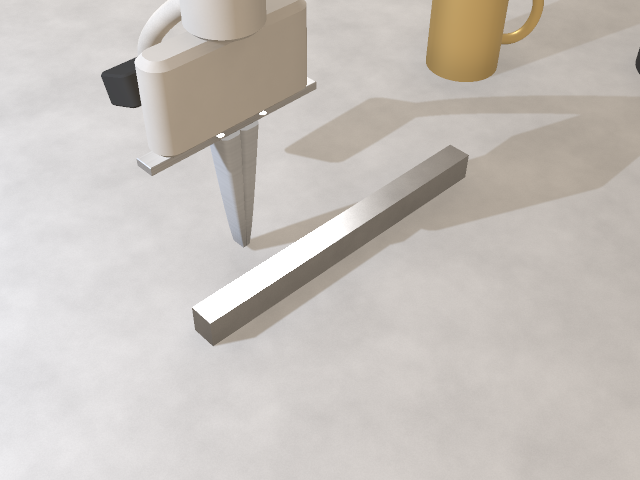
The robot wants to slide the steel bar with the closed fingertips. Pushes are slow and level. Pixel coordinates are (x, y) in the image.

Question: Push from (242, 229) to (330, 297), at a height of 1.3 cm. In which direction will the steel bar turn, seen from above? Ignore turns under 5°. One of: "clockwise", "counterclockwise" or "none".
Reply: counterclockwise
